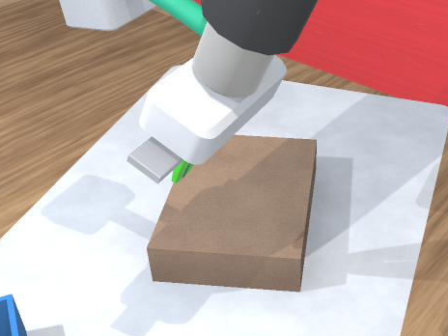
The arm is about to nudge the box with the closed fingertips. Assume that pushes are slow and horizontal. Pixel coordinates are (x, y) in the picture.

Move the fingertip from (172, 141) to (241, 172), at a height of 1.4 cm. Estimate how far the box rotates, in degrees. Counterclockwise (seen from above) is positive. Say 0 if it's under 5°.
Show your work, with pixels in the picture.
In the picture, it goes mostly right.
The center of mass is at (241, 204).
The push's line passes above the center of mass.
Pushing right, above the center of mass, turns it clockwise.
Answer: -18
